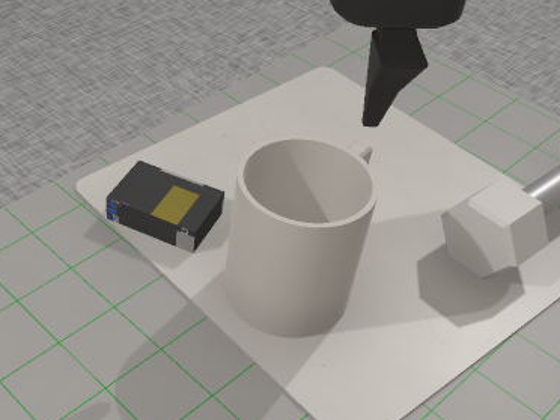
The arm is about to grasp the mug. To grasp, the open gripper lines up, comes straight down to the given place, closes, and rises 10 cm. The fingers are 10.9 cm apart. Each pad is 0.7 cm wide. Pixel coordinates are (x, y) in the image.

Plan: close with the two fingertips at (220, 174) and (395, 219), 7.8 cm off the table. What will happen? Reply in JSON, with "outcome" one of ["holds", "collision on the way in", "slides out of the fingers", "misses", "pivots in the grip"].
{"outcome": "holds"}
